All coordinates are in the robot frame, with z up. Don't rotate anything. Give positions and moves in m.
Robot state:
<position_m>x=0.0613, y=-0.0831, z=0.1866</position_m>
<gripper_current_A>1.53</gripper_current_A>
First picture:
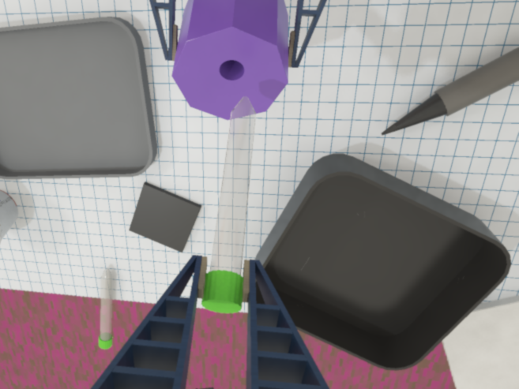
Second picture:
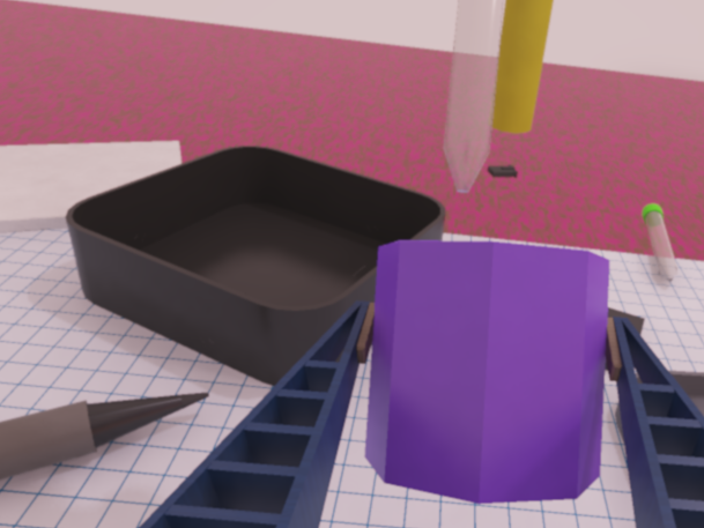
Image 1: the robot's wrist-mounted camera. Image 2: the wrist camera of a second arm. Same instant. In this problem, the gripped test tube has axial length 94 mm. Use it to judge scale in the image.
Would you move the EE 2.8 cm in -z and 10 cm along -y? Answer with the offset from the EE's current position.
x=0.0000, y=-0.1000, z=-0.0280
